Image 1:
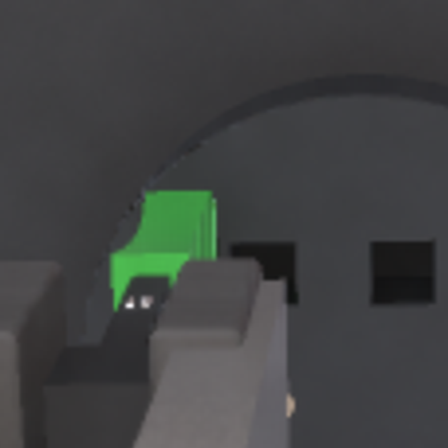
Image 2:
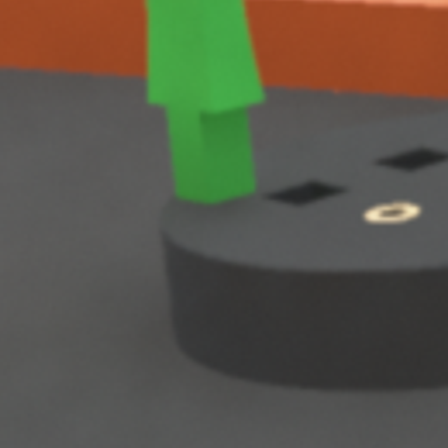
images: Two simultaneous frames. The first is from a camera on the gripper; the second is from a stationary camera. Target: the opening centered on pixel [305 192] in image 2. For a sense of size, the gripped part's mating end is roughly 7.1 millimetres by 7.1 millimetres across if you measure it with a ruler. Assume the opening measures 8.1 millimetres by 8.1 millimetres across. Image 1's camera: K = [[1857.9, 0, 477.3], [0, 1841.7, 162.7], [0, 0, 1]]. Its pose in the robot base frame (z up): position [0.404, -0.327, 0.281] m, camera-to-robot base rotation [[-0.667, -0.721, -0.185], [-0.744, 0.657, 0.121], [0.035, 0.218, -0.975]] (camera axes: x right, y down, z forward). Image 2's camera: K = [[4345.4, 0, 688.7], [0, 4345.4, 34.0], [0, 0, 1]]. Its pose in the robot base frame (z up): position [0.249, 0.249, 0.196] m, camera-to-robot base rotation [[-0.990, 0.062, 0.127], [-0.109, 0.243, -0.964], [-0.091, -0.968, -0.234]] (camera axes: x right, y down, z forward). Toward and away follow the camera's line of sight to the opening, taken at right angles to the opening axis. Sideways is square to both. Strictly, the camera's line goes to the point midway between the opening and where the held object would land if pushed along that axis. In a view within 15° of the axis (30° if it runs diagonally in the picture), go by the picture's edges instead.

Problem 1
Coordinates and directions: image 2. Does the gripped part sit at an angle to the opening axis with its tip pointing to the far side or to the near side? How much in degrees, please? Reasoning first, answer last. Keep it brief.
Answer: If it were straight, the gripped part would be seen about 75° from end-on
It's seen about 78° from end-on
Its back end leans 78 - 75 = 3° to the far side, so its tip points to the near side
Final answer: Near side, 3°
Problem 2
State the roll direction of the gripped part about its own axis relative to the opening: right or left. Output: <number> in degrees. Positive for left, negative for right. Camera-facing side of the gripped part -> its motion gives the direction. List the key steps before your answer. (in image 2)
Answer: Across its tip, its midline runs from (193, 201) to (239, 189)
Matched to the opening, that would run from (193, 201) to (239, 189)
So it's rolled about 0°
Final answer: 0
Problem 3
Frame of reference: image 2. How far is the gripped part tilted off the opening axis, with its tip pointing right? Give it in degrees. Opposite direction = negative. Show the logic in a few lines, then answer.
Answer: Tip at (216, 195)
20 mm back along its center line: (198, 39)
If it were straight, that would be at (197, 41)
The difference has a component of 1.4 px right
At about 8.07 px/mm, that's 1.4 / 8.07 = 0.2 mm
Its back end leans asin(0.2 / 20) = 1° that way, so its tip points left
Final answer: -1
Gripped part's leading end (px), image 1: (188, 228)
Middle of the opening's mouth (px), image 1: (263, 274)
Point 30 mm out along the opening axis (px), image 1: (242, 348)
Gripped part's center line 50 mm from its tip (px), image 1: (147, 336)
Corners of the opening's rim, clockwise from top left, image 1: (230, 244), (294, 243), (296, 304), (232, 305)
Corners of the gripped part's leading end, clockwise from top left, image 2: (176, 198), (222, 186), (255, 192), (209, 204)
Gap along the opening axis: 1.1 mm
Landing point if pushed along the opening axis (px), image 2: (217, 203)
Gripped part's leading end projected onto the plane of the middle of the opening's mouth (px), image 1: (189, 226)
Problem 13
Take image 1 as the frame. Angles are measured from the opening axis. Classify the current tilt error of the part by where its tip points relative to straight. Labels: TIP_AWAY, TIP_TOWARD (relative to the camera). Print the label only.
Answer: TIP_AWAY
